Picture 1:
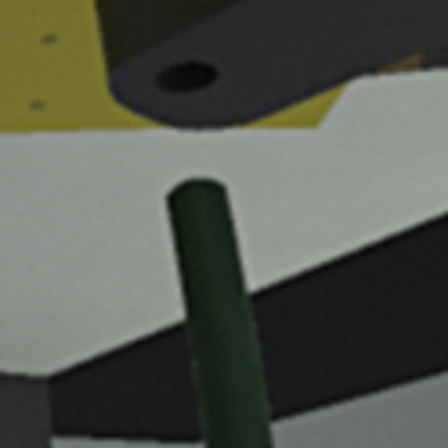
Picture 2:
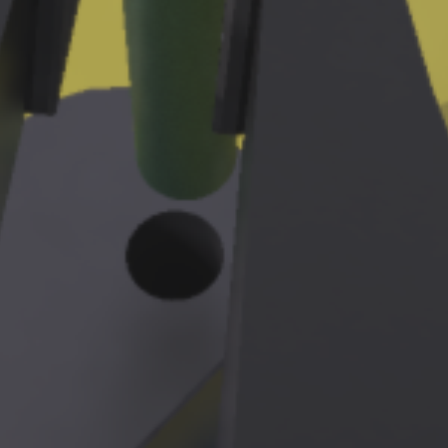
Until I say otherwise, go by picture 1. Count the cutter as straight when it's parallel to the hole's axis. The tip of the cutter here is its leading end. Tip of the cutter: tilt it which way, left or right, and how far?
1.7° to the right

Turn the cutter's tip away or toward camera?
toward

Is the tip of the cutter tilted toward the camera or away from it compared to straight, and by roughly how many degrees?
Away from the camera, 6.7°

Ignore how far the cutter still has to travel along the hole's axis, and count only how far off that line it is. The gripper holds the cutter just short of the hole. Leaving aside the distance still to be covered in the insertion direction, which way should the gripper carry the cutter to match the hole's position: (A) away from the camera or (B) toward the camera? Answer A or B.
B

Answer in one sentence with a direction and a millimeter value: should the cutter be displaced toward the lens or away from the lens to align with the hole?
It should be displaced 1 mm toward the lens.

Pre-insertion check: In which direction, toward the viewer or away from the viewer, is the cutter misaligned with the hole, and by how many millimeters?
Away from the viewer, 1 mm

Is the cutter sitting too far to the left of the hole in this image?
Yes

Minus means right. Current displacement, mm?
2 mm
